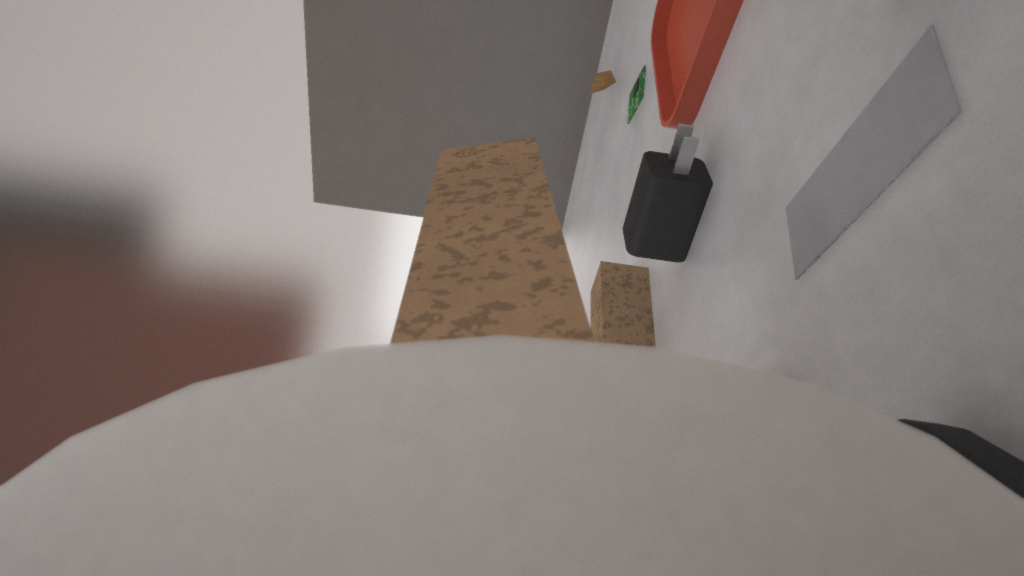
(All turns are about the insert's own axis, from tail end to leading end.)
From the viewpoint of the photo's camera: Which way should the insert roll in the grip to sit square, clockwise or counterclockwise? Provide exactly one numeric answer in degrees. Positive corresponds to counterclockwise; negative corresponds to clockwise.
-7.2

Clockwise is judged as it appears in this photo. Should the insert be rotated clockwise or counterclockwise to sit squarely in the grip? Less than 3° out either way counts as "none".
Clockwise
